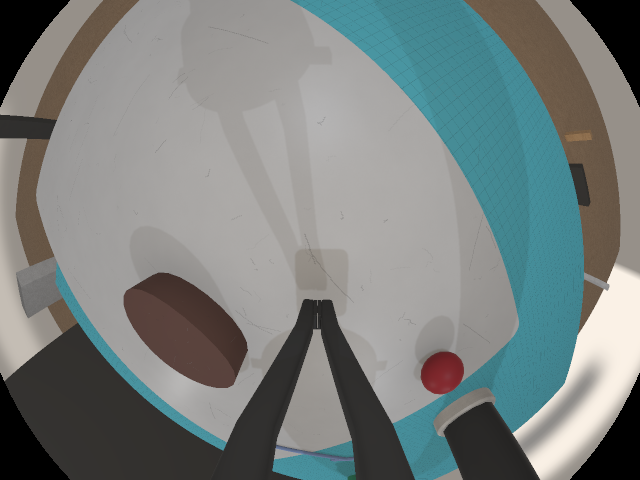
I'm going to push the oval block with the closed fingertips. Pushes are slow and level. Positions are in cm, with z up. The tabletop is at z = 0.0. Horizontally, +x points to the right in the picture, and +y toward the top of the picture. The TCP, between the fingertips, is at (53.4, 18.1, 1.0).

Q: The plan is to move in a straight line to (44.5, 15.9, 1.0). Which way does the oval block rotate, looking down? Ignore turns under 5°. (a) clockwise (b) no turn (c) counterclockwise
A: b
